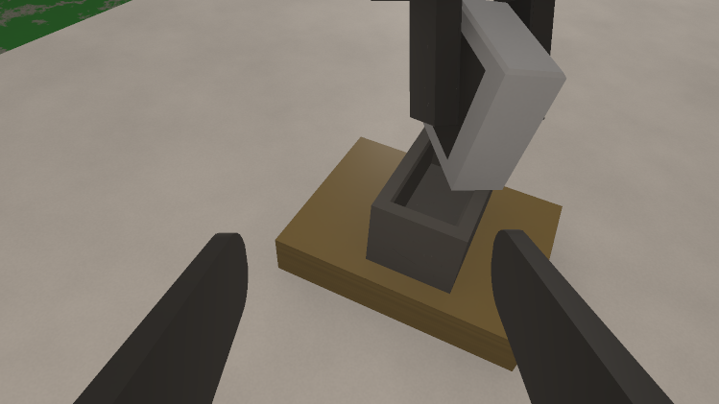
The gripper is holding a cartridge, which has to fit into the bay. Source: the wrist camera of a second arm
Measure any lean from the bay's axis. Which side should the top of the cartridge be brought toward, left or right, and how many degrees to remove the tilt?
Left, 7.2°
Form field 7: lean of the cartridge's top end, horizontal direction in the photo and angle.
Right, 7.2°
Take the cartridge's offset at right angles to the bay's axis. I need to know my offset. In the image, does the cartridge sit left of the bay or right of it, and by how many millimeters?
Right of it, 1.3 mm
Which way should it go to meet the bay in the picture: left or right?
Left
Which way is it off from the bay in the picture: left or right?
Right
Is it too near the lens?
No
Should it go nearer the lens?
Yes
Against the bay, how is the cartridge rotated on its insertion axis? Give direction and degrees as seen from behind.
Anticlockwise 36.8°
